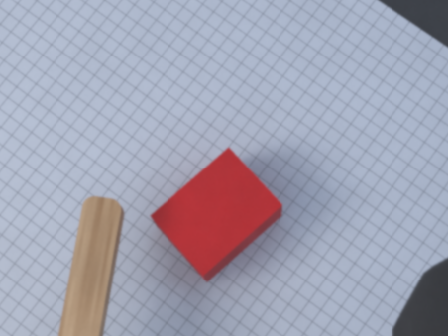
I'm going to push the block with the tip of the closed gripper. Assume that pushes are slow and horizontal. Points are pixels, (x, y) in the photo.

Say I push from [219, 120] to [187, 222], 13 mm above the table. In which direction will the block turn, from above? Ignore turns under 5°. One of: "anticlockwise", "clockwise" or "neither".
anticlockwise
